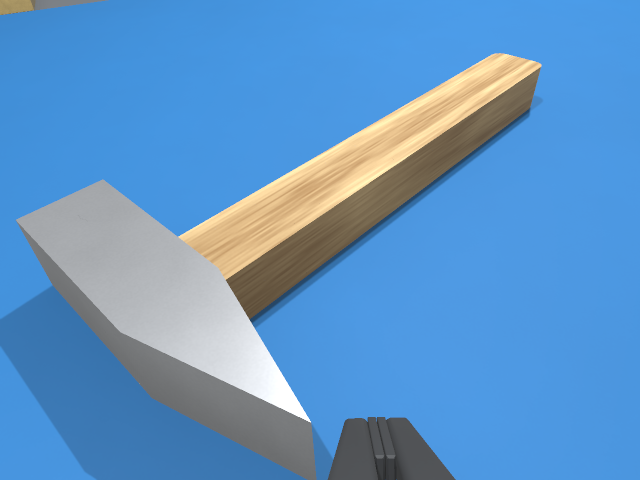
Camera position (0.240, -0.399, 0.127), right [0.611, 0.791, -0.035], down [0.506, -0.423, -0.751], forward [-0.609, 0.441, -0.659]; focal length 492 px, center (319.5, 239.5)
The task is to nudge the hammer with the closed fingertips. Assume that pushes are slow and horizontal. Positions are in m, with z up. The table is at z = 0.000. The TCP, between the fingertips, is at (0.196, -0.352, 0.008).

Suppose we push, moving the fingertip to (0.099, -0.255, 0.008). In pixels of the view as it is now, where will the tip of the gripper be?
(388, 149)

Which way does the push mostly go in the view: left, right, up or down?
up

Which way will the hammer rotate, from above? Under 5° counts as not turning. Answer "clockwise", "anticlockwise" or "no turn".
anticlockwise

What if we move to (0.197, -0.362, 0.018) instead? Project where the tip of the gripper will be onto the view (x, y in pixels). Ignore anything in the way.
(351, 432)
